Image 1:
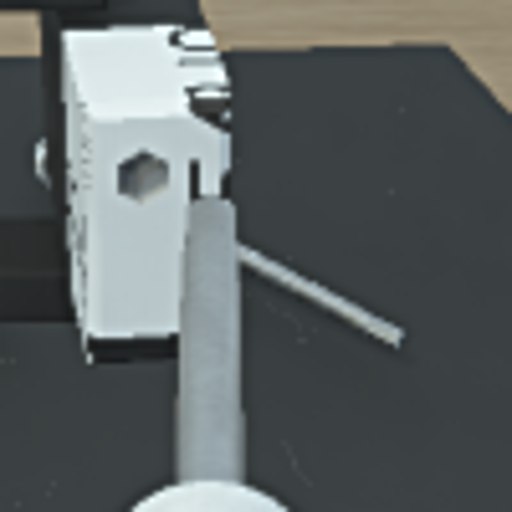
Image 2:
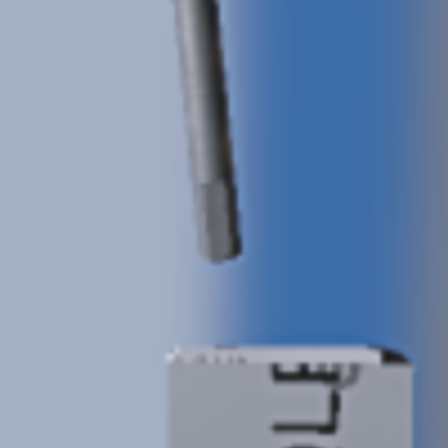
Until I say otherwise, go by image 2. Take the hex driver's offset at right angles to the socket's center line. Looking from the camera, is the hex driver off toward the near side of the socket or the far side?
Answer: Far side

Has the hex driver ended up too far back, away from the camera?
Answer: Yes

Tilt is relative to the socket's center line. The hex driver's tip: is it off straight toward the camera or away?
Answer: Away, by 9°.

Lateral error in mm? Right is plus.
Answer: -1.1 mm

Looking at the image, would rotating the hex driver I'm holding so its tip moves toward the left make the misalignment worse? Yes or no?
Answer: No

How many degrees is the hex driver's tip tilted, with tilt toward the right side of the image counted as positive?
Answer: 5°

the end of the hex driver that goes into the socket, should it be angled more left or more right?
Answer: left
